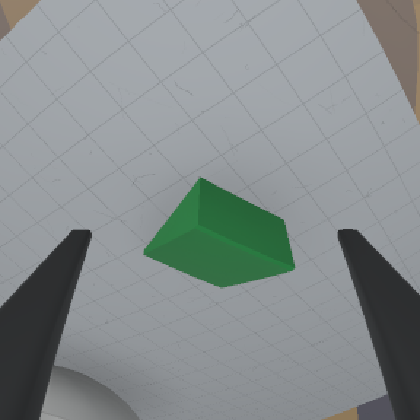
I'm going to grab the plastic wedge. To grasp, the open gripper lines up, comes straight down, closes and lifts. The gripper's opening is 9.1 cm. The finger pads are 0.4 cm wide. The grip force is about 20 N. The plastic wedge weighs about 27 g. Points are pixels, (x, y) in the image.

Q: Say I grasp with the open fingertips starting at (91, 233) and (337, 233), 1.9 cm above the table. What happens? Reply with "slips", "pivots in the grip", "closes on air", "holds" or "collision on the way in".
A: slips
